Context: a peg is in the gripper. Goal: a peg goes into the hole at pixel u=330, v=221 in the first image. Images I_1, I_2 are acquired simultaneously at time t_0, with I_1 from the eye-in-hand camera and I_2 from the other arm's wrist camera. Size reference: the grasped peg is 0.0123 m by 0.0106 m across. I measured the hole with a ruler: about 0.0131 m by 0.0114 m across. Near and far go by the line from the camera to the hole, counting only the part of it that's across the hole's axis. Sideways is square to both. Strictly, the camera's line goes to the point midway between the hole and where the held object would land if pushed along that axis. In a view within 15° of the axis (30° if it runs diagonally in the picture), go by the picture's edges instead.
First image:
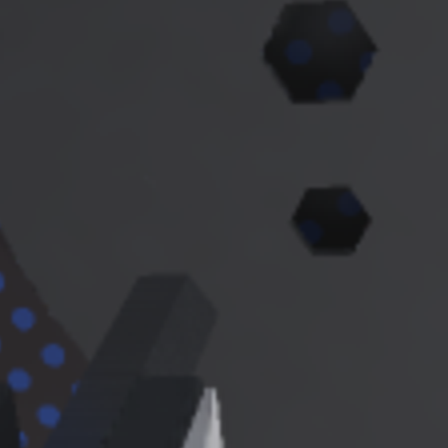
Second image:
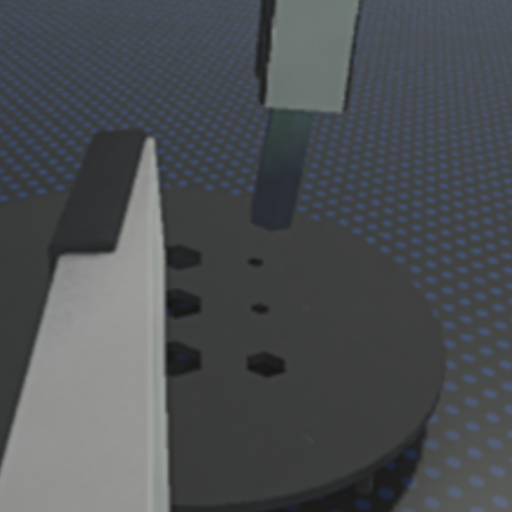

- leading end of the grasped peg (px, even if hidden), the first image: (170, 312)
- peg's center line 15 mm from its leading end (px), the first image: (143, 368)
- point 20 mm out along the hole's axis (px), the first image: (321, 260)
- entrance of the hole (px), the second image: (265, 364)
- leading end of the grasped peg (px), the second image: (269, 221)
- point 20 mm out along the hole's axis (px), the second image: (272, 305)
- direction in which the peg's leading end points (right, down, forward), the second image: [-0.16, 0.93, 0.33]
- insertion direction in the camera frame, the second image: [-0.08, 0.95, 0.30]
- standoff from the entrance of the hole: 54.5 mm
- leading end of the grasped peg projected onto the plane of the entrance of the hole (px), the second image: (250, 396)
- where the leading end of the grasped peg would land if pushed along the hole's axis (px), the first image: (231, 194)
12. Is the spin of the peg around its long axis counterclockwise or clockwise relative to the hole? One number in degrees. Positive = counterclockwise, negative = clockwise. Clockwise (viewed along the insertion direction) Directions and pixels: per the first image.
0.0
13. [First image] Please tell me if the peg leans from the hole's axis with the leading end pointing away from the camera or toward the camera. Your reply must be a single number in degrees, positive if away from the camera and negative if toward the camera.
-5.3
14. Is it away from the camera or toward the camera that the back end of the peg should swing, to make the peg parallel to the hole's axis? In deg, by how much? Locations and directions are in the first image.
toward, 5.3°
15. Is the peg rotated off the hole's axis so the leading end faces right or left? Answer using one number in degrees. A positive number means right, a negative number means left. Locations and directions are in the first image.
0.3
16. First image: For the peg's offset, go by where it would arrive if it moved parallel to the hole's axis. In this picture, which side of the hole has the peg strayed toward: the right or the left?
It has strayed toward the left.
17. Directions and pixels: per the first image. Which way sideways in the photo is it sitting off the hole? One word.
left
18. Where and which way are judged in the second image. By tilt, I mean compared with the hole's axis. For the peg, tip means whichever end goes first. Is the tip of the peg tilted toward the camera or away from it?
away
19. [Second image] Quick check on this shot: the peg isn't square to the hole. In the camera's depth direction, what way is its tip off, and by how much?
Away from the camera, 1.9°
